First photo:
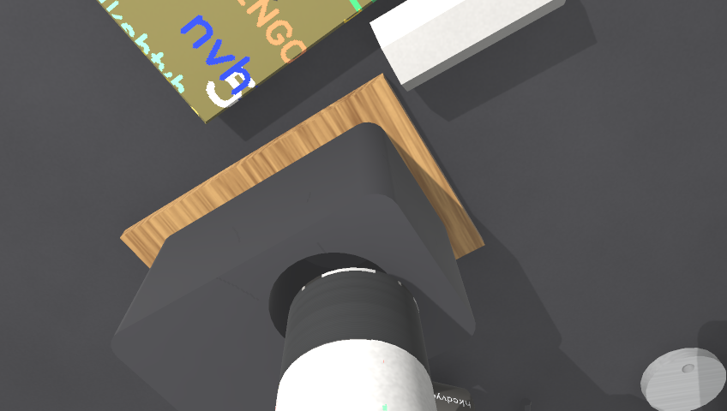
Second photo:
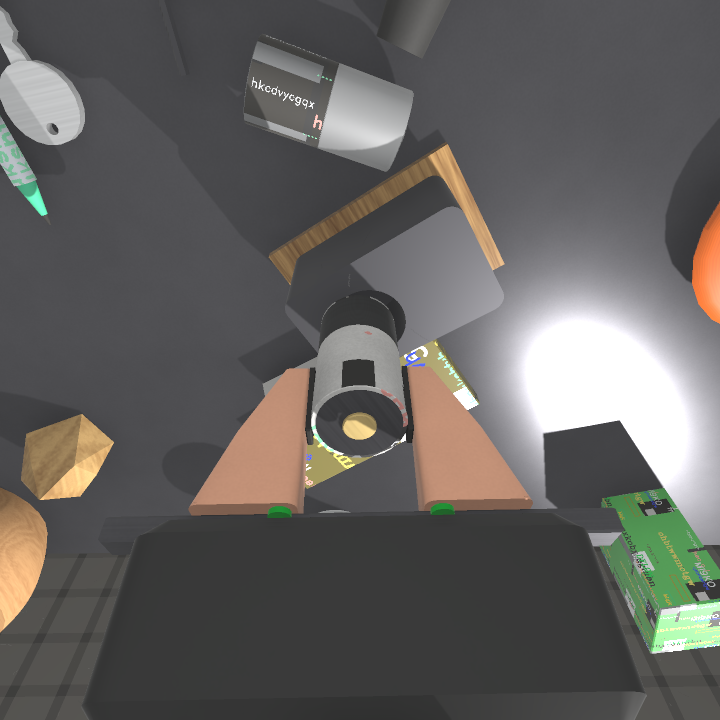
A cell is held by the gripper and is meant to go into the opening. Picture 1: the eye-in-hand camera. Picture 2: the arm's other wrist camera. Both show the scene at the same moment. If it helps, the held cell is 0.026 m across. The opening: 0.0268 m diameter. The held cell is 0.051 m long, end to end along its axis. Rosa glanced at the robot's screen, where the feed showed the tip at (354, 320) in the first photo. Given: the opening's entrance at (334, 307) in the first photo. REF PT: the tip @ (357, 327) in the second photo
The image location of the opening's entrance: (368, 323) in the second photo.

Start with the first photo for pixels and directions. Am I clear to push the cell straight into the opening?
Not yet. Move the cell 3.9 mm left. Then push it straight in.
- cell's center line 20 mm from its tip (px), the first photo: (355, 399)
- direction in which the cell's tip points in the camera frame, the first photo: [-0.03, -0.48, 0.88]
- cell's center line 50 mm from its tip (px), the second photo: (359, 424)
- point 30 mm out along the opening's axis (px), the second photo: (371, 373)
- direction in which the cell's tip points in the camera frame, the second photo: [-0.01, -0.57, 0.82]
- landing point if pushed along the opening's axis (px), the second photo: (357, 322)
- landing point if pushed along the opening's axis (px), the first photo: (353, 309)

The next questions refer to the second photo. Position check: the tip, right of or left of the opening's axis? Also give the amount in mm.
left, 3.9 mm

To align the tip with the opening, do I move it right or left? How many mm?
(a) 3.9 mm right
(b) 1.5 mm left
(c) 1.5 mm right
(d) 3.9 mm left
a

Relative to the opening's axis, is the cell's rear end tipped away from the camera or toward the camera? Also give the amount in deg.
0°

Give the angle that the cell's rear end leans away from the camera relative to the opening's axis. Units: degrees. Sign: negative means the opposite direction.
0
